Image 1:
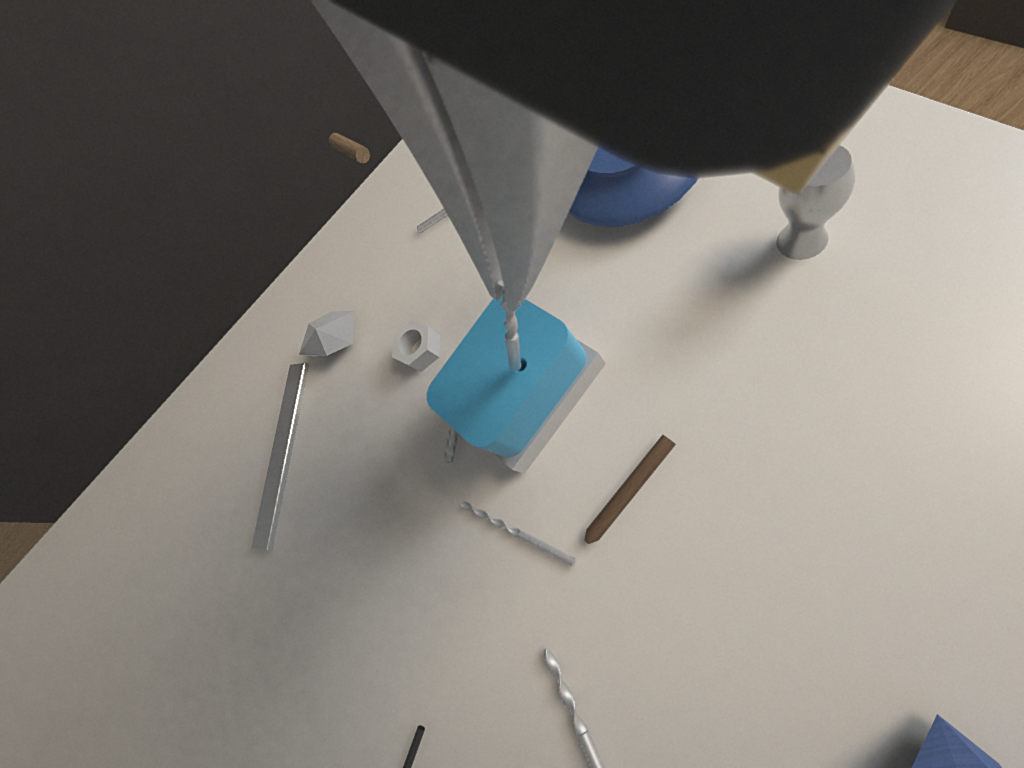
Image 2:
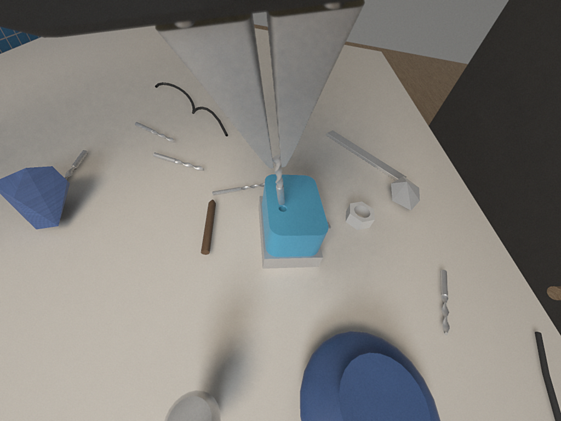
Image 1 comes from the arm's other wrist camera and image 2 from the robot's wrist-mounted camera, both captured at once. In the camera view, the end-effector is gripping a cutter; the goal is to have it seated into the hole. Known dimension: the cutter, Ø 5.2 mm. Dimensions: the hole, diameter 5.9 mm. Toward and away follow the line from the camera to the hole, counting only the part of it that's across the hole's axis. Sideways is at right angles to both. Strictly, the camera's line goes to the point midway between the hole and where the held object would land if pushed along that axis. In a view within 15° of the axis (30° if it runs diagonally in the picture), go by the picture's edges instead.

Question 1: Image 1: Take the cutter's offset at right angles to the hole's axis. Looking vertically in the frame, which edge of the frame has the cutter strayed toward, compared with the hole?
The bottom edge

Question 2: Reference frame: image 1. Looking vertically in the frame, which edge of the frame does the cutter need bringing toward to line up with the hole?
The top edge

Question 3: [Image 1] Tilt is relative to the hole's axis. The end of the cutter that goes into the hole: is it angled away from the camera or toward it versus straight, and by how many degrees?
Away from the camera, 12°

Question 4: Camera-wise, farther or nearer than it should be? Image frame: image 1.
Nearer

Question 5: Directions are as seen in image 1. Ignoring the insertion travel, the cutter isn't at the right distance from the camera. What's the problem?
It's too close to the camera.

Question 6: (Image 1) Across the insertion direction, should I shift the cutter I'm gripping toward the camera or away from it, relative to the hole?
I should shift it away from the camera.

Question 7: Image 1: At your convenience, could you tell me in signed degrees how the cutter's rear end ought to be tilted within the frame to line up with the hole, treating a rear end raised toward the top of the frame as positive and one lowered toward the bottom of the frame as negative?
-18°

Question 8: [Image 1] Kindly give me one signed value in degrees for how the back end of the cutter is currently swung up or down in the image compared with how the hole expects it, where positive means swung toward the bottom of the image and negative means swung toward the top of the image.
-18°

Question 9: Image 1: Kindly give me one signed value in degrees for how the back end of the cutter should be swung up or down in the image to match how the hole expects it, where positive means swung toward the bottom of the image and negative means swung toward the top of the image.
+18°
